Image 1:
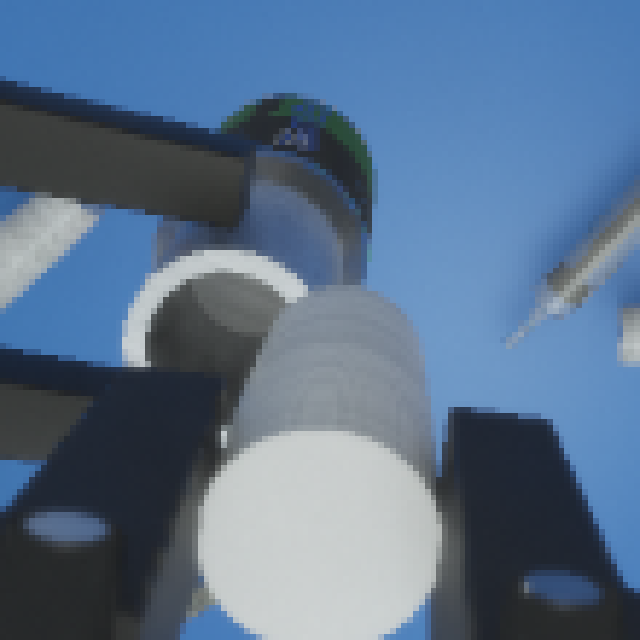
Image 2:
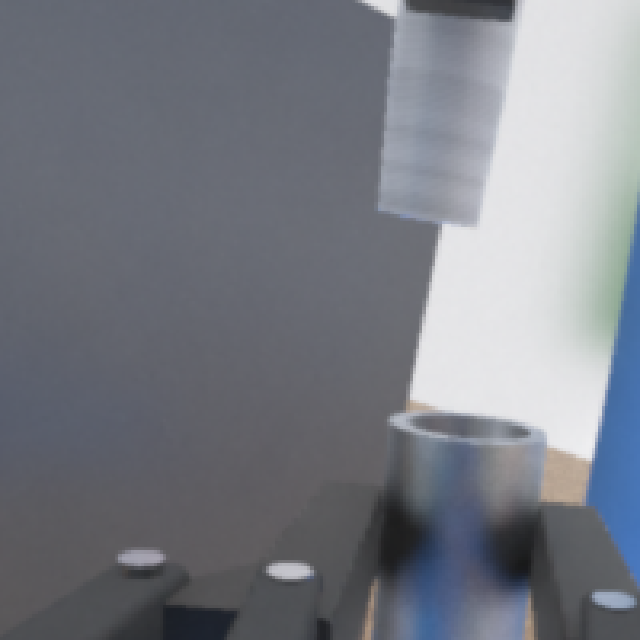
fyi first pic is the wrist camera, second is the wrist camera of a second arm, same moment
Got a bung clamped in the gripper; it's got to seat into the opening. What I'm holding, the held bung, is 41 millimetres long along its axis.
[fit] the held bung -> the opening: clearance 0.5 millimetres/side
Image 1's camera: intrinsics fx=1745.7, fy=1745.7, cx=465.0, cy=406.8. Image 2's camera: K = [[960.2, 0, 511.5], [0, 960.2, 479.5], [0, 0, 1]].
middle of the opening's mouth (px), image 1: (226, 350)
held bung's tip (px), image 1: (343, 360)
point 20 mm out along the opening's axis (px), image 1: (207, 401)
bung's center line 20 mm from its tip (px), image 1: (333, 437)
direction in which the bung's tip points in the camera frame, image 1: [-0.02, -0.36, 0.93]
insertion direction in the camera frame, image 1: [-0.03, -0.30, 0.95]
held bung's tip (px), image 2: (427, 219)
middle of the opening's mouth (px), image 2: (469, 426)
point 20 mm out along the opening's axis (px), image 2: (482, 292)
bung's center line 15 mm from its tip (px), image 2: (443, 119)
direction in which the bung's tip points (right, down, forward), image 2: [-0.18, 0.96, 0.22]
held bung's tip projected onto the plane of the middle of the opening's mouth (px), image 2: (411, 405)
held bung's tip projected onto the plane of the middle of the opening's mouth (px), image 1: (352, 290)

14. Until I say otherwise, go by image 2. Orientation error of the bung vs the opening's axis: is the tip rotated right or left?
left

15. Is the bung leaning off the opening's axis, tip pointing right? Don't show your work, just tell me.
no

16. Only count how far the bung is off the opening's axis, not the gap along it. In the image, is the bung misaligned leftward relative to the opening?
Yes

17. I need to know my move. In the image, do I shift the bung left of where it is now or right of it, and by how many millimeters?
Right of it, 9.2 mm

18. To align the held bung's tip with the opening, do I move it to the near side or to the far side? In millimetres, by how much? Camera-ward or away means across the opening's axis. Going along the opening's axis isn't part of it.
13.5 mm to the near side

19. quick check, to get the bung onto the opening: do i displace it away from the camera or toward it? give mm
toward the camera, 13.5 mm

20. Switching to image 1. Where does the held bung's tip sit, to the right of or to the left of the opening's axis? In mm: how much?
12.3 mm right

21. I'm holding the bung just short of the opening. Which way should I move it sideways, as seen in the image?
Left.
